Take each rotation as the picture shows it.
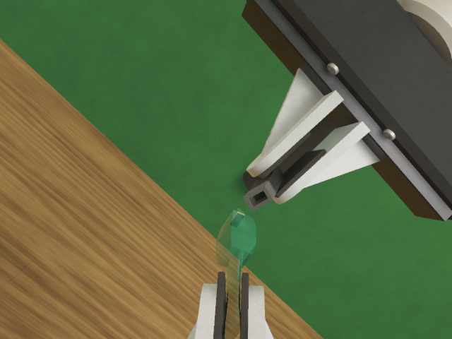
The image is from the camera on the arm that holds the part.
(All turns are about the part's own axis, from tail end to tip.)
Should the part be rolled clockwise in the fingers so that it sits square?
no
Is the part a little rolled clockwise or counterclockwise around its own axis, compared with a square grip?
clockwise
